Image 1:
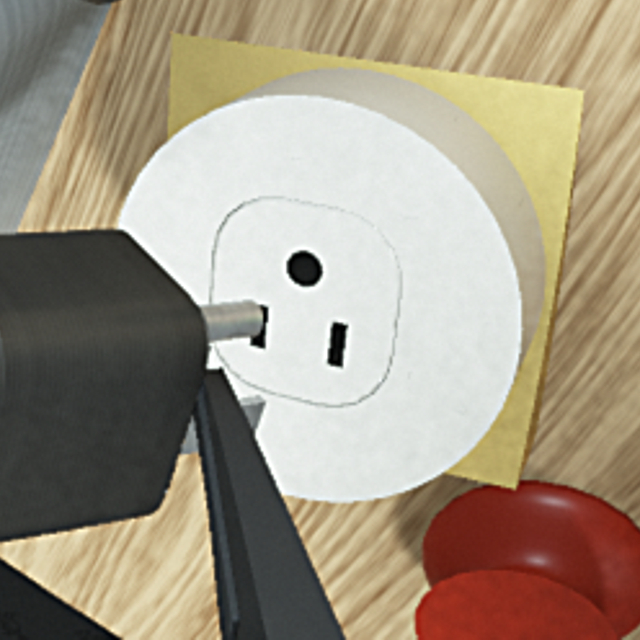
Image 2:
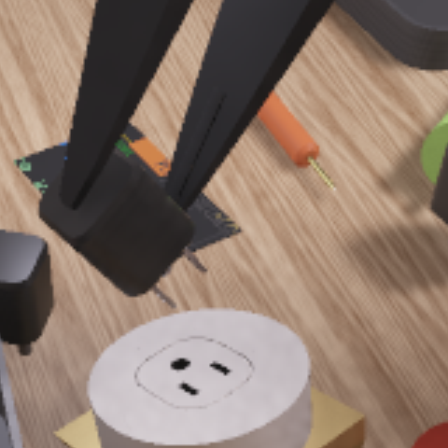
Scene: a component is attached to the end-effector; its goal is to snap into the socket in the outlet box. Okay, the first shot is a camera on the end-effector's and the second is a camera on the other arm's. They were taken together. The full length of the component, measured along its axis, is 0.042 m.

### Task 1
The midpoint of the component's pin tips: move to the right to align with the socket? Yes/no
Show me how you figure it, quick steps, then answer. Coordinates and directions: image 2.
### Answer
Tip at (176, 278), socket at (193, 371)
Gap along the axis ≈ 28.9 mm
Pushed straight in, it lands at (189, 361)
Its miss has a component of 2.6 px to the left
Scale that way ≈ 3.35 px/mm
Offset = 2.6 / 3.35 = 0.8 mm
Answer: Yes
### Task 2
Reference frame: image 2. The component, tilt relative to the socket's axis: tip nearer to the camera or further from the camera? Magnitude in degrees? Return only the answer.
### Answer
14° further
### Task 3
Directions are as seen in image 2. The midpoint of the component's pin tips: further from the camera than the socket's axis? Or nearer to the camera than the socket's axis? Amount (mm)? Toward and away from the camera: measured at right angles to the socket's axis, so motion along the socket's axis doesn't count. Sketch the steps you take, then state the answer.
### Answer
Image 2: tip at (176, 278), socket at (193, 371)
Image 1: tip at (242, 356), socket at (301, 305)
Let g be the gap along the axis, d the offset away from image 2's camera, and s the offset to the right in image 2
s ≈ -0.8 mm
In image 2 it looks 26.6 mm out along the axis: 0.8 g + 0.6 d = 26.6
In image 1 it looks 9.8 mm out along the axis: 0.51 g - 0.86 d + 0.02 s = 9.8
Solving: g = 28.9 mm, d = 5.7 mm
Answer: 5.7 mm further
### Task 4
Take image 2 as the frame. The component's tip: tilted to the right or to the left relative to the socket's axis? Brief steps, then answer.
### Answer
Tip at (176, 278)
30 mm back along its center line: (112, 216)
If it were straight, that would be at (162, 179)
The difference has a component of 54.4 px to the left
At about 3.83 px/mm, that's 54.4 / 3.83 = 14.2 mm
Its back end leans asin(14.2 / 30) = 28° that way, so its tip points to the right
Answer: Right
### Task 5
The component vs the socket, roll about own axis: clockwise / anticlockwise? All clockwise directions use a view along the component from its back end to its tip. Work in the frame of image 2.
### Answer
Clockwise
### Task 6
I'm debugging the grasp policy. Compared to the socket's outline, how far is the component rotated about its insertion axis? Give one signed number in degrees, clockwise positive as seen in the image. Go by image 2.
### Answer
11°
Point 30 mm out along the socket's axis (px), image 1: (216, 388)
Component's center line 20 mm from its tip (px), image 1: (104, 375)
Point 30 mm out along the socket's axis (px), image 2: (180, 285)
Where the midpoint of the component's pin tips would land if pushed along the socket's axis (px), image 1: (321, 278)
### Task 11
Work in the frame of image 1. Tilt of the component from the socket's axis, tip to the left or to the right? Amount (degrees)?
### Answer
30° right
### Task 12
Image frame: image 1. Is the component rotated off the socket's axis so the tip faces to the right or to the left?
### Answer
Right
